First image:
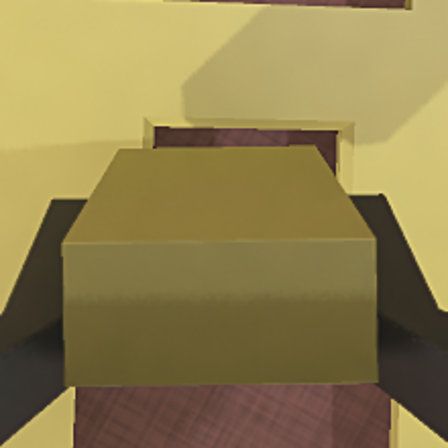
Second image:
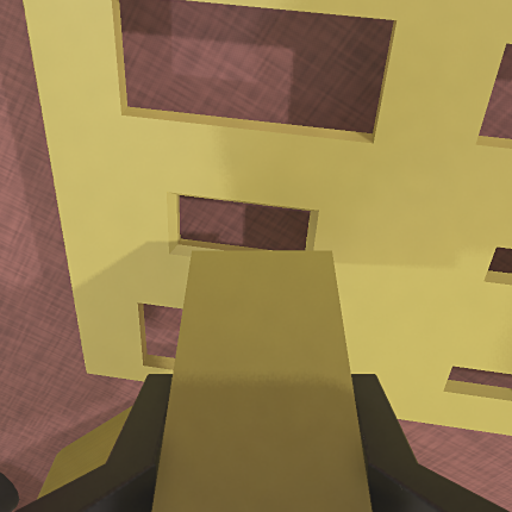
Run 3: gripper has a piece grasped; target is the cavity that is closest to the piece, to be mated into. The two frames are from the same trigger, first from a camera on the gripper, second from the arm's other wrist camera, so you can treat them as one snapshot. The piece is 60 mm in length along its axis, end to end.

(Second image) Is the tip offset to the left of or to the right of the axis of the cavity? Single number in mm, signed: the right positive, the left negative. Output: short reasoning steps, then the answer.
Tip at (261, 273), cavity at (240, 233)
Gap along the axis ≈ 13.2 mm
Pushed straight in, it lands at (268, 236)
Its miss has a component of 28.0 px to the right
Scale that way ≈ 3.89 px/mm
Offset = 28.0 / 3.89 = 7.2 mm
Final answer: 7.2

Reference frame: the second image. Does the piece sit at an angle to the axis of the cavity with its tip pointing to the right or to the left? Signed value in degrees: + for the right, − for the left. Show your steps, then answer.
Tip at (261, 273)
50 mm back along its center line: (261, 493)
If it were straight, that would be at (223, 489)
The difference has a component of 38.0 px to the right
At about 6.16 px/mm, that's 38.0 / 6.16 = 6.2 mm
Its back end leans asin(6.2 / 50) = 7° that way, so its tip points to the left
Final answer: -7

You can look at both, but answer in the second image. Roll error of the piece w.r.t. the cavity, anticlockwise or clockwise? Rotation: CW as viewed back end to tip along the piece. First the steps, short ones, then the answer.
Across its tip, its midline runs from (193, 273) to (329, 273)
Matched to the cavity, that would run from (193, 270) to (329, 276)
So it's rolled about 3° anticlockwise
Final answer: anticlockwise
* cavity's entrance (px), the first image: (248, 177)
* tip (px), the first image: (217, 192)
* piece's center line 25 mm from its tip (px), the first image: (218, 229)
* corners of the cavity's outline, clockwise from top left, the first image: (154, 128), (343, 132), (340, 225), (150, 223)
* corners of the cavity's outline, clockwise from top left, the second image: (174, 199), (310, 215), (303, 265), (176, 249)
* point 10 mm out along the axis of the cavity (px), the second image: (234, 259)
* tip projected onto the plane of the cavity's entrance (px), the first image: (208, 176)
